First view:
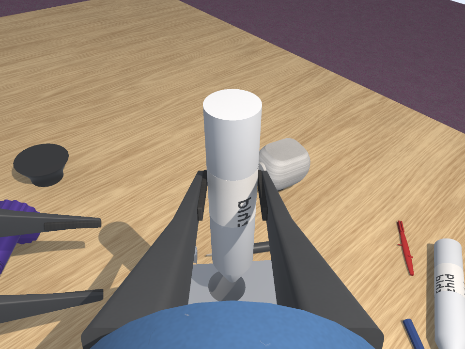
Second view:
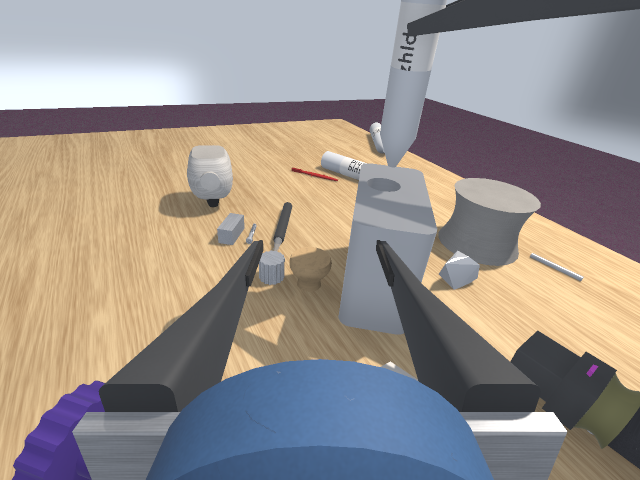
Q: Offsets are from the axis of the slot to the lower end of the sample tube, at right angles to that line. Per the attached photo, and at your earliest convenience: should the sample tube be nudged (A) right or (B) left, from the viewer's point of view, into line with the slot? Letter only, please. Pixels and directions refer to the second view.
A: B
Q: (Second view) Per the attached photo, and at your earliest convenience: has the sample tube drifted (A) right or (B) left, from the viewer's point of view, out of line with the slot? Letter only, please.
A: A
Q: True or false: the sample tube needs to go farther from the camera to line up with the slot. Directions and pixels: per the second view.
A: False
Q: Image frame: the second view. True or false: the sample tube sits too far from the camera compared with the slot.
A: True
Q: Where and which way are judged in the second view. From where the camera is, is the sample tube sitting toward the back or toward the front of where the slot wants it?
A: back
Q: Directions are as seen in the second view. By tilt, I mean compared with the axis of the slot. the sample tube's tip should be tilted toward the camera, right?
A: yes
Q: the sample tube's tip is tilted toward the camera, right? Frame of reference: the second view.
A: no
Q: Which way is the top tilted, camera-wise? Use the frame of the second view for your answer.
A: Toward the camera.
